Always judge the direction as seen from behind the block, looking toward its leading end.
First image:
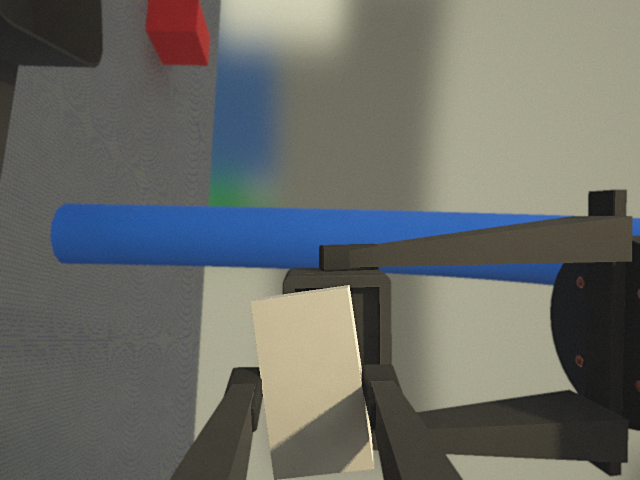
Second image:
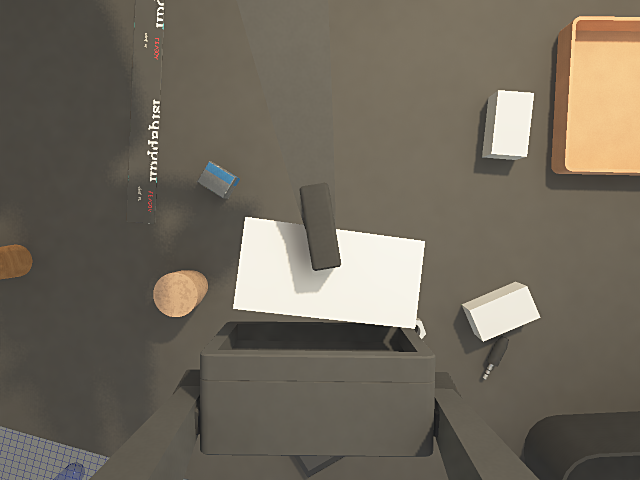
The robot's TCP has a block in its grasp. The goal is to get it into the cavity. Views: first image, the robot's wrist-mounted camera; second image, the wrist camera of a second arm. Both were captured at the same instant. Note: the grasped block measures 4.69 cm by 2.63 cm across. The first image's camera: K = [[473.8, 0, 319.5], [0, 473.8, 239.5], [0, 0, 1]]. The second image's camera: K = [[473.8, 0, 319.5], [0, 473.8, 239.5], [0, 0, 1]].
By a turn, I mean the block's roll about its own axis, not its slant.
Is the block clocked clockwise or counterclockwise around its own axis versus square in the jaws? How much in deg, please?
7° counterclockwise
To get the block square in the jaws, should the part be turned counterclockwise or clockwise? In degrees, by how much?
7° clockwise
